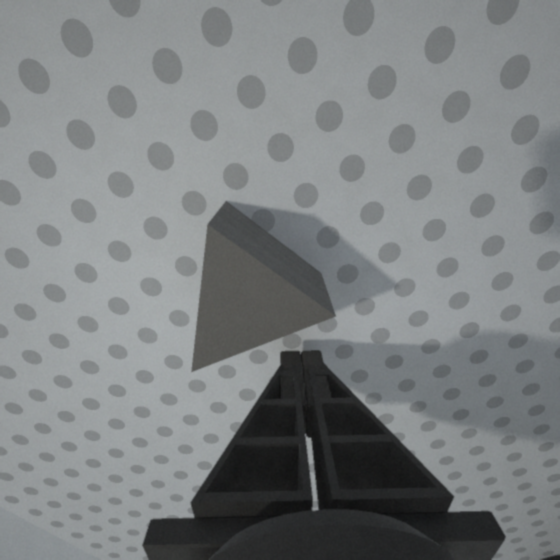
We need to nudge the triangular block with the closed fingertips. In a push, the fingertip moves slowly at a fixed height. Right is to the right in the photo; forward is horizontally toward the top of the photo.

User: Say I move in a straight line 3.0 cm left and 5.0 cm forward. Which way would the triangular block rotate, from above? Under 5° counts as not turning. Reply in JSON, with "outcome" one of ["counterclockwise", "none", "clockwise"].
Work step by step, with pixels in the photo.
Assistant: The push goes from (300, 365) to (227, 269).
In the photo, it goes mostly up.
The center of mass is at (249, 286). Projected to the push's height, it's at (250, 278).
The push's line passes left of the center of mass.
Pushing up, left of the center of mass, turns it clockwise.
Answer: {"outcome": "clockwise"}

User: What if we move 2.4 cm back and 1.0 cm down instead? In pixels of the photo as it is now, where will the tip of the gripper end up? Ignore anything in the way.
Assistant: (297, 386)

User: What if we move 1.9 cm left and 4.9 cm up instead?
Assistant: (253, 474)

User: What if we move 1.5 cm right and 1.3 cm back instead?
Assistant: (329, 386)
